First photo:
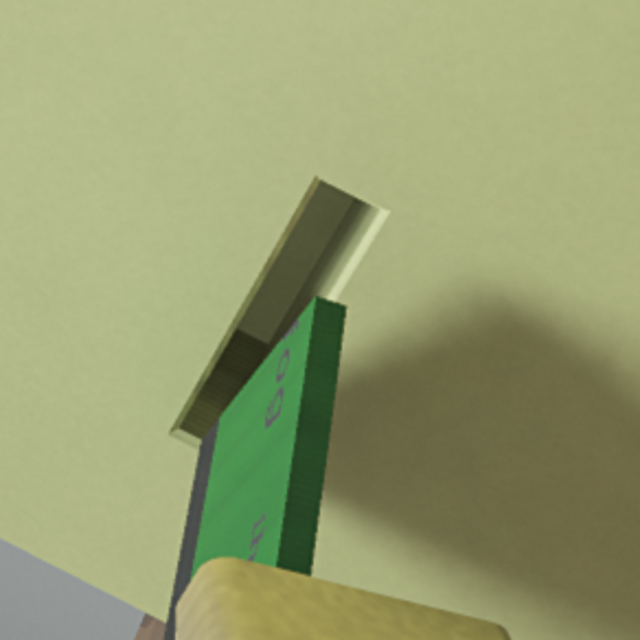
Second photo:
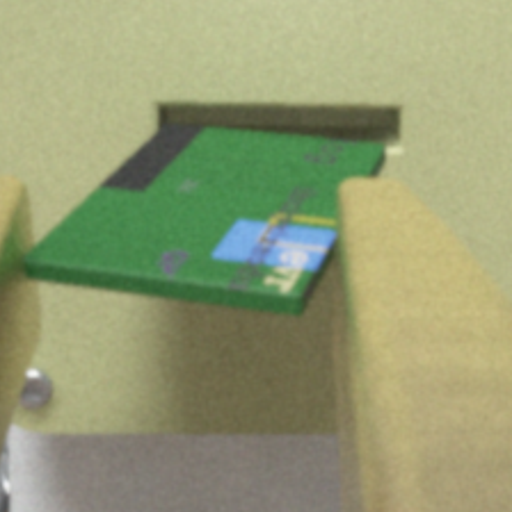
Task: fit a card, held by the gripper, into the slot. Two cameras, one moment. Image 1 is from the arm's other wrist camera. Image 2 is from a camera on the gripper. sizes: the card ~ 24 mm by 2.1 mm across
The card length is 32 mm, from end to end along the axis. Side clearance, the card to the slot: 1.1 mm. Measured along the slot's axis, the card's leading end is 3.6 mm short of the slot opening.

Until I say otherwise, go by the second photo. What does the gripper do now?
Swing the card's tail end 17 deg to the right and 10 deg toward the top of the picture, pivoting on its leading end. Shift the card 0.9 mm toward the top of the picture. Then guide it straight in.
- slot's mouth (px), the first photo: (272, 330)
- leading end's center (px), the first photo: (268, 376)
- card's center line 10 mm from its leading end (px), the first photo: (245, 519)
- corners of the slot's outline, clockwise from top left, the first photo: (319, 184), (379, 214), (229, 460), (176, 433)
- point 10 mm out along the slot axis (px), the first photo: (238, 432)
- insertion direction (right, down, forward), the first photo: [0.25, -0.44, 0.86]
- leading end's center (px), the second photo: (273, 142)
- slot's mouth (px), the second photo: (279, 127)
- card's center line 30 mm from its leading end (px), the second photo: (166, 275)
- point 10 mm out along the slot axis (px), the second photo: (278, 146)
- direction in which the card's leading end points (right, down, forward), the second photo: [0.27, -0.34, 0.90]
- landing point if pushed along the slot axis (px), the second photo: (274, 135)
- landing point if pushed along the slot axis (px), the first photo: (280, 340)
